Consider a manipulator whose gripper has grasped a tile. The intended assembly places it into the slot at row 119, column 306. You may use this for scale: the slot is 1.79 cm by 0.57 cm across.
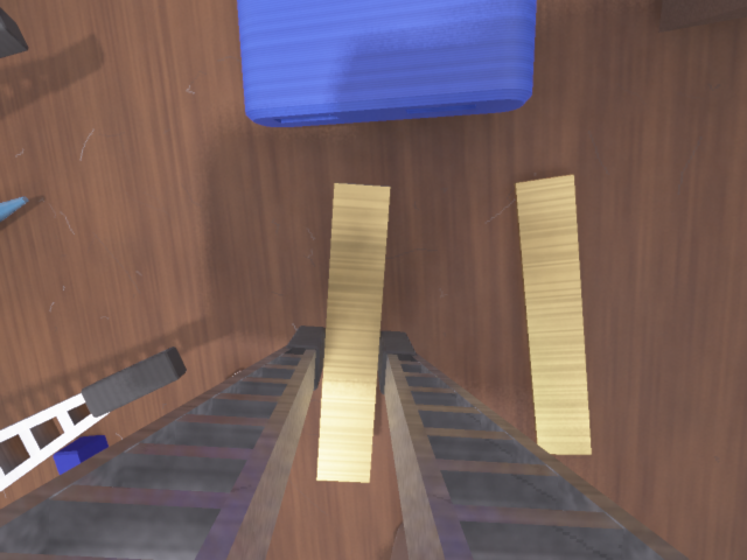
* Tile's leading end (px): (362, 185)
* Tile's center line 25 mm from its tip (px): (356, 272)
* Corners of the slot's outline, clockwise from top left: (272, 119), (333, 114), (339, 118), (281, 123)
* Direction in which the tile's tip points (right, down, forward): [0.07, -0.99, -0.09]
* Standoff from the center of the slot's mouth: 19 mm
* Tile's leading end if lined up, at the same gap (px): (309, 186)
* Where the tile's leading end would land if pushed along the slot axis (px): (360, 115)
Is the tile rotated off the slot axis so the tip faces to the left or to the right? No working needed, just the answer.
Right
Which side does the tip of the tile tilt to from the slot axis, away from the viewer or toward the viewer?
Away
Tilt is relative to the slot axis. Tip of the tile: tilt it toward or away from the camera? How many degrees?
Toward, 5°
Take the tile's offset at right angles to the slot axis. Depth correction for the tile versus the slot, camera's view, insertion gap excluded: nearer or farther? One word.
farther
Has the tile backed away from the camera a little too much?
No
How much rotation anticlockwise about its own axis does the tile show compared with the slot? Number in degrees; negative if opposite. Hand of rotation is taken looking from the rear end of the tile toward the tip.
-14
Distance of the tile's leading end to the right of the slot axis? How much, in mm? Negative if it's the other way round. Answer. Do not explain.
15
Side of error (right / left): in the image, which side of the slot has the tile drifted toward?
Right
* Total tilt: 7°
